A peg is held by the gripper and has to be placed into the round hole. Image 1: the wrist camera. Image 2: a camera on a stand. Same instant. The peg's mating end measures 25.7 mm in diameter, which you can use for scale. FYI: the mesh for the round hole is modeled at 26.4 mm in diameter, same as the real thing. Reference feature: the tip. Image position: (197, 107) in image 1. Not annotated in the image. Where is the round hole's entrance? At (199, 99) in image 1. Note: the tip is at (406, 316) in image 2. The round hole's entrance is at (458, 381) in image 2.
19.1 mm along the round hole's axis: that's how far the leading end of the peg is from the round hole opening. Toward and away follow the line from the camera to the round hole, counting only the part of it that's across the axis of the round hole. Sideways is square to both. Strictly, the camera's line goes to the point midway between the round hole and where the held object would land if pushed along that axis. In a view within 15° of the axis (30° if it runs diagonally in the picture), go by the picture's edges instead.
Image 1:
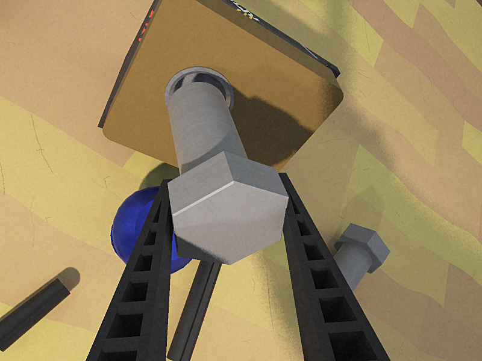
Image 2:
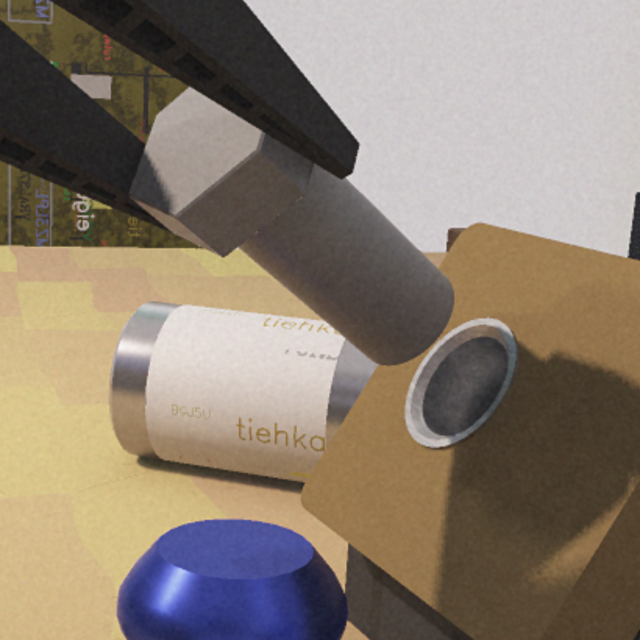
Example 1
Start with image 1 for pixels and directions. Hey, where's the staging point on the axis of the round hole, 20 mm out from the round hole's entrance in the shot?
(199, 122)
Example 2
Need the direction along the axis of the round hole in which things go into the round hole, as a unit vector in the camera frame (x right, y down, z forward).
[-0.07, -0.68, 0.73]
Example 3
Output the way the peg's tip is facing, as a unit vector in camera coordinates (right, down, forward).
[-0.24, -0.68, 0.70]
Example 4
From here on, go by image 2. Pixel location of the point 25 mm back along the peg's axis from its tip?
(341, 257)
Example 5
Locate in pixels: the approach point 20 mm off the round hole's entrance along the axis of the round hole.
(399, 340)
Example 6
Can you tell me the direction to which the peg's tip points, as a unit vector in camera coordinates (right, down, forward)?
[0.63, 0.47, 0.62]
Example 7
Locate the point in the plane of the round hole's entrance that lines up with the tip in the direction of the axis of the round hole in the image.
(461, 356)
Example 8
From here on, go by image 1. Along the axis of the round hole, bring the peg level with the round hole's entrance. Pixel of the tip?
(197, 86)
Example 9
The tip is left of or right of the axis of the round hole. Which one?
Left
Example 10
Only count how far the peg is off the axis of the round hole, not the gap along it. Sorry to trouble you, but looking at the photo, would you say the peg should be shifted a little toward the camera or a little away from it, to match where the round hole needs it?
away
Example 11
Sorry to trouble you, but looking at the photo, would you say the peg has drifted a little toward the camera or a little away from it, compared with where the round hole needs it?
toward
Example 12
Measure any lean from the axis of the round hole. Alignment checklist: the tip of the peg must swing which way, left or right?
right
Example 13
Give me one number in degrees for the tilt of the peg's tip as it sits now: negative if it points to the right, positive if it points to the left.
+10°
